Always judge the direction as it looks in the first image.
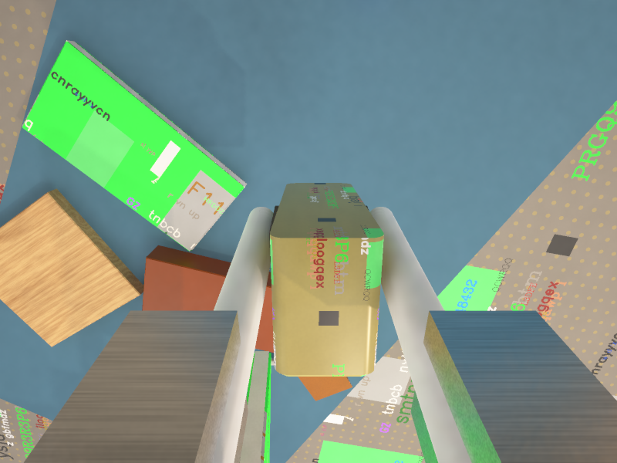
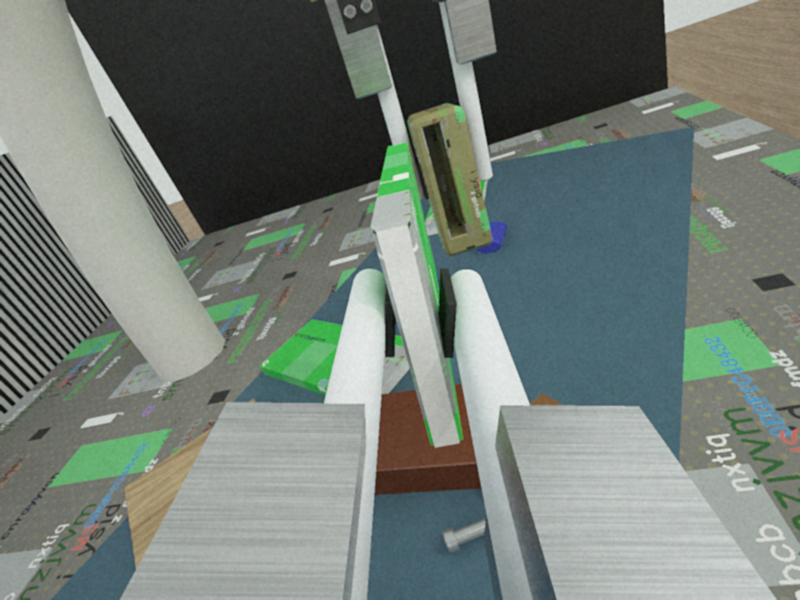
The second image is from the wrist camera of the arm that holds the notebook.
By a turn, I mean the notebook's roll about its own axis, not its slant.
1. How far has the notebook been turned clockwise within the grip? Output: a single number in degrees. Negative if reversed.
+13.9

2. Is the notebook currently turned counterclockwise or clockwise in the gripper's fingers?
clockwise
